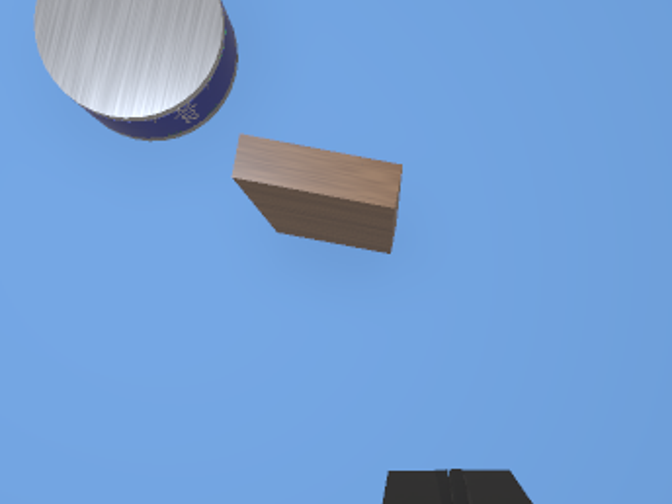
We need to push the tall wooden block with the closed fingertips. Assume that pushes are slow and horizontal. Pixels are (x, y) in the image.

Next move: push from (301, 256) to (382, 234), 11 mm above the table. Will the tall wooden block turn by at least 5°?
Yes

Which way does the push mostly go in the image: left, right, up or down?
right
